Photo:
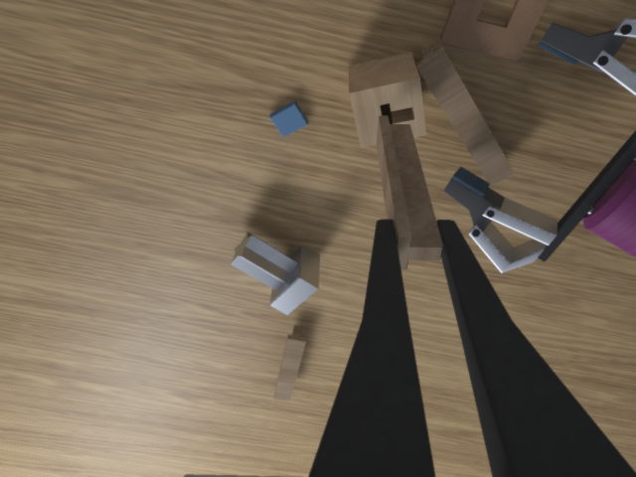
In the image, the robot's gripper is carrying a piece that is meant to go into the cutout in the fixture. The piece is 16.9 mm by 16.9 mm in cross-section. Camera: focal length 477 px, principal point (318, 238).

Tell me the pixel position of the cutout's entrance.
(397, 116)
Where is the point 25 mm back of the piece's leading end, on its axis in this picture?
(398, 154)
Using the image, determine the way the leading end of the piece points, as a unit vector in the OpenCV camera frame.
[0.02, -0.64, 0.77]
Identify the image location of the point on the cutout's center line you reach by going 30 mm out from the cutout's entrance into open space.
(403, 142)
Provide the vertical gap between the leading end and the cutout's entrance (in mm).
12.5
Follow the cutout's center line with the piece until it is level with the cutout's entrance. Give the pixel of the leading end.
(391, 119)
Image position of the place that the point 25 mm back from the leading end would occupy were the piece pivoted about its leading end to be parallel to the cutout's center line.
(397, 153)
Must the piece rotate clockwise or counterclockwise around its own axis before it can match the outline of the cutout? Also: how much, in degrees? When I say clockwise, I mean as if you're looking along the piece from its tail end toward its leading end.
13 degrees counterclockwise
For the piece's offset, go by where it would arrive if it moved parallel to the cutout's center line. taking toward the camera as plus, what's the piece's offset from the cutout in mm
-1.0 mm
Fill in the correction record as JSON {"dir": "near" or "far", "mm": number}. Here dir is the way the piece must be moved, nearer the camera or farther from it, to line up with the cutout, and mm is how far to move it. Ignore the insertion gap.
{"dir": "near", "mm": 1.0}
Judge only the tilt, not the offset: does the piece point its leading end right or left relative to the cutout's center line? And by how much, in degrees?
1 degree left
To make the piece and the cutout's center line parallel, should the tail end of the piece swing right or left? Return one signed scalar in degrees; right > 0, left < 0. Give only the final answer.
-1
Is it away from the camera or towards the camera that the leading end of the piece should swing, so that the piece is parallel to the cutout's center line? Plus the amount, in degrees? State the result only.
1 degree away
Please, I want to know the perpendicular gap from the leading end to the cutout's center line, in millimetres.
3.9
